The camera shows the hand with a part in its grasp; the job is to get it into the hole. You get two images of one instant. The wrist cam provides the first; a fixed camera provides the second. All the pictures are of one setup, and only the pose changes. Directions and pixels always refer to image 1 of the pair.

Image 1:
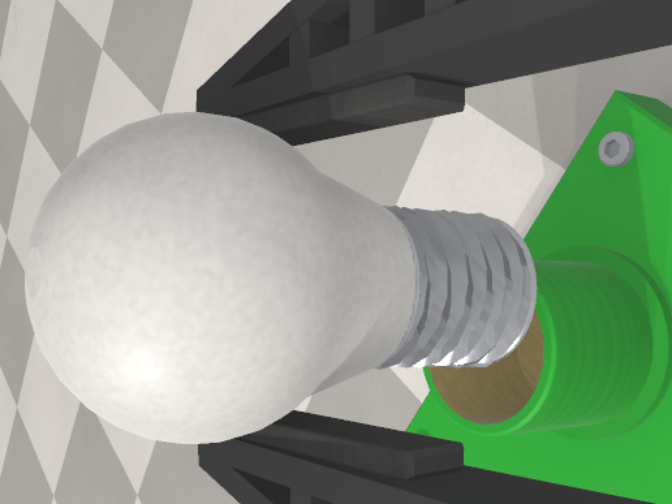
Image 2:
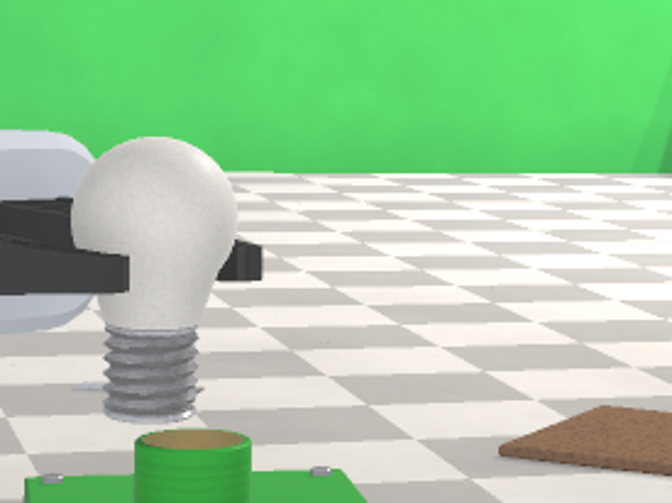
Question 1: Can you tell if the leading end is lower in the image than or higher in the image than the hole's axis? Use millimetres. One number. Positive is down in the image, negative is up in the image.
-6.4
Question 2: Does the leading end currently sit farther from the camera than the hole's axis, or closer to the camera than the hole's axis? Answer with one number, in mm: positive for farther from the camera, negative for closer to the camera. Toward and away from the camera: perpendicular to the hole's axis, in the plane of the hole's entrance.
-4.8

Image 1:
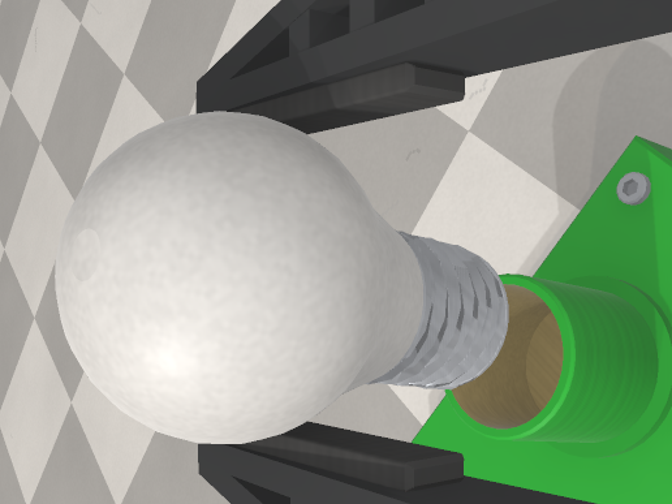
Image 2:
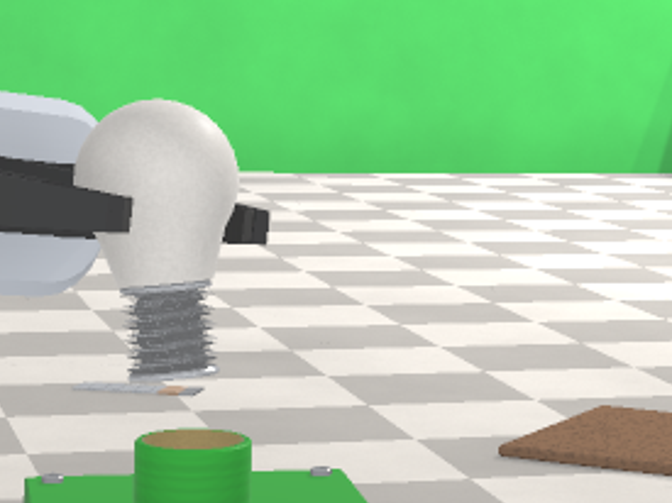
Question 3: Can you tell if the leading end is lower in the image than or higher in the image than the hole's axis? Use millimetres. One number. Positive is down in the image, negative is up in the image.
-3.7
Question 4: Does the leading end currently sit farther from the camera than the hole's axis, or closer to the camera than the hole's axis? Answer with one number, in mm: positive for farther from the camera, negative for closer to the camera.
-1.1
